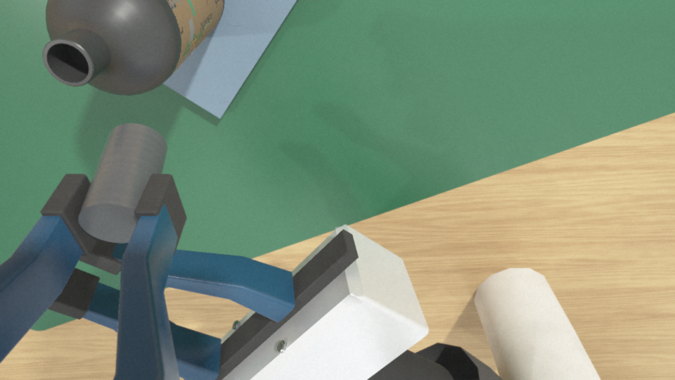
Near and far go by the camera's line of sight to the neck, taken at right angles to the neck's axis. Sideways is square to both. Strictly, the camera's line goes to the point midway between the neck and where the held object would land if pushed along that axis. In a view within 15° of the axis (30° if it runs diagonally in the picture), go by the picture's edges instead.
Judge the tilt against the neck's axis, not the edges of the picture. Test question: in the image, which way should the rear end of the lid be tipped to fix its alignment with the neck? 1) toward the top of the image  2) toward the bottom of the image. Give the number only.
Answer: 1
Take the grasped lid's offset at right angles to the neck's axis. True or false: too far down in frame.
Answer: True
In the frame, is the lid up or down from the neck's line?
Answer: It's down from the line in the frame.
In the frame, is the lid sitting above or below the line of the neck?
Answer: Below
